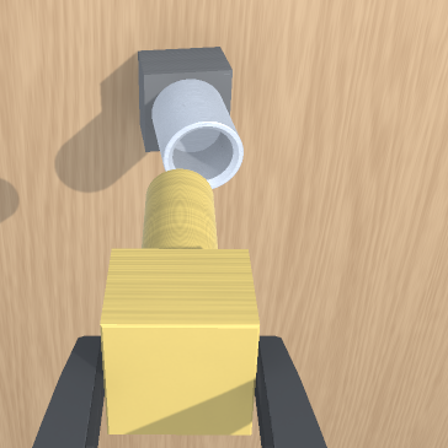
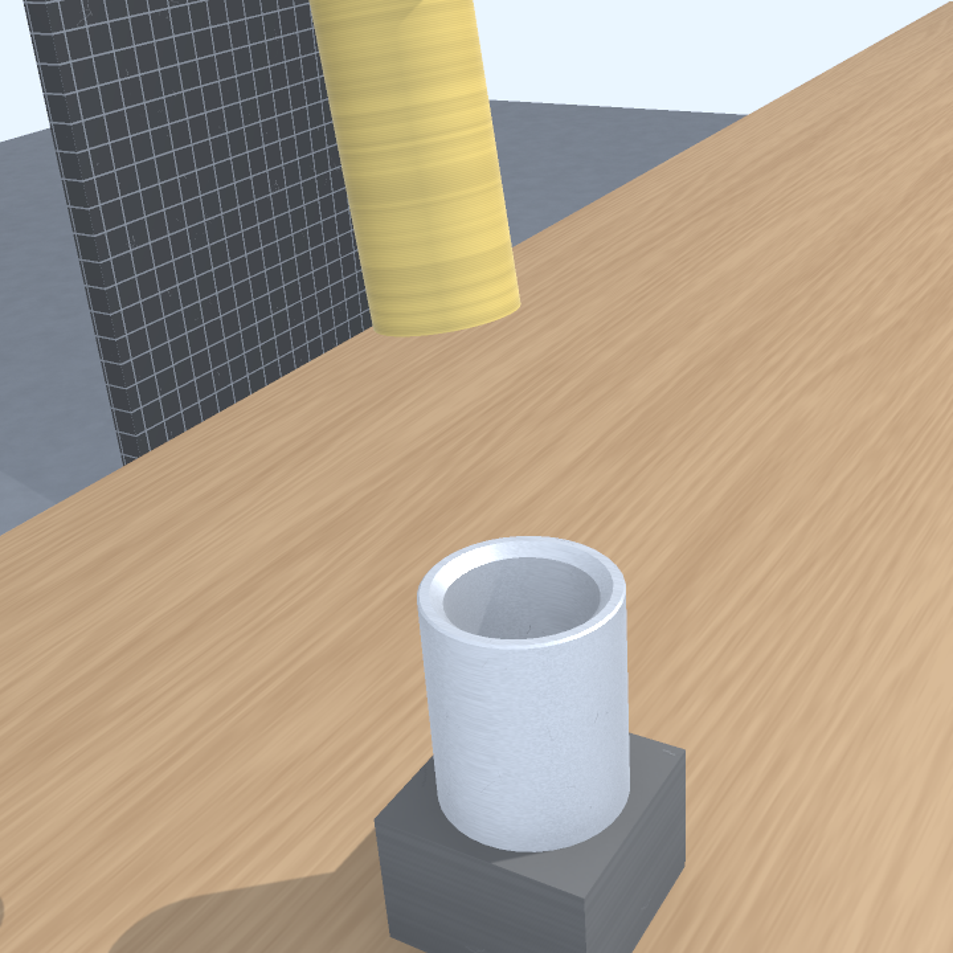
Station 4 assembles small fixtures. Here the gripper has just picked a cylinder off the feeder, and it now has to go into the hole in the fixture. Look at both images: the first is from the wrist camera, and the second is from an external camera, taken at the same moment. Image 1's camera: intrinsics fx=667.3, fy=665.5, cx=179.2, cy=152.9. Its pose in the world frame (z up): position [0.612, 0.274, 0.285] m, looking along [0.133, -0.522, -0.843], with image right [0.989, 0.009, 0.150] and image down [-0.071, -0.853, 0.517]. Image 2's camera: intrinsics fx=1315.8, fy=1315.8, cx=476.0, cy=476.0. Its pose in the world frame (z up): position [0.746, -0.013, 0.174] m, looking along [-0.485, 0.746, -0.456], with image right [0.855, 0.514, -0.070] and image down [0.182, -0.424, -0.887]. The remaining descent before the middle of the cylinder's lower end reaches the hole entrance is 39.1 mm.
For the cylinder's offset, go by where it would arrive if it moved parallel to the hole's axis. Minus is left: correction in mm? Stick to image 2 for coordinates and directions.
8.2 mm
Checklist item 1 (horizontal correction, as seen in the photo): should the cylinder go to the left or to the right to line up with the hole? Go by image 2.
Right
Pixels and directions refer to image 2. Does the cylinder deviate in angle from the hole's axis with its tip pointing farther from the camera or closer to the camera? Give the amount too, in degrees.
Closer, 8°
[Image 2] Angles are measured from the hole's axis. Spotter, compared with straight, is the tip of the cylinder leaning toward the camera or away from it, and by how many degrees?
Toward the camera, 8°
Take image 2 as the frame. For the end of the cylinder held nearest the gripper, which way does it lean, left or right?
left
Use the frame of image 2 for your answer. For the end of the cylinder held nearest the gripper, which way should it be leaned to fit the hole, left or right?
right
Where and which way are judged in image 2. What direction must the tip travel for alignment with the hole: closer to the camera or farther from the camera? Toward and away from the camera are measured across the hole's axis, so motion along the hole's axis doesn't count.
Closer
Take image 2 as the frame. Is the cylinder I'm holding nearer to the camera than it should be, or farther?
It's farther than it should be.
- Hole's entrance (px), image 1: (203, 157)
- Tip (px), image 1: (179, 198)
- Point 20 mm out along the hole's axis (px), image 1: (213, 186)
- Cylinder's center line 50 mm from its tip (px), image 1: (179, 295)
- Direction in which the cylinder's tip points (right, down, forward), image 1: [0.00, -0.46, 0.89]
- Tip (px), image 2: (446, 315)
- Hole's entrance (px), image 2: (520, 587)
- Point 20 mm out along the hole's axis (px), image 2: (513, 472)
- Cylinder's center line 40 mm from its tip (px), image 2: (398, 42)
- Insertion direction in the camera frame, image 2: [0.07, 0.89, 0.46]
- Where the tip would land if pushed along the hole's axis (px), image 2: (465, 538)
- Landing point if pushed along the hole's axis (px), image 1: (164, 140)
